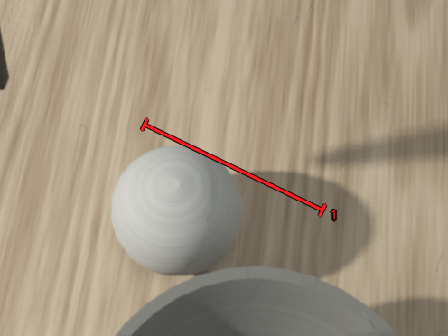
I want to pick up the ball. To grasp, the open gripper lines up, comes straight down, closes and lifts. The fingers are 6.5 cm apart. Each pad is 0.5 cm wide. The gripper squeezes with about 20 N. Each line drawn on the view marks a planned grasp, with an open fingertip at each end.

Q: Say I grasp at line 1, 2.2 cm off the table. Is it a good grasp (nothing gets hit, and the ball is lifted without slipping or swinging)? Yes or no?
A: No
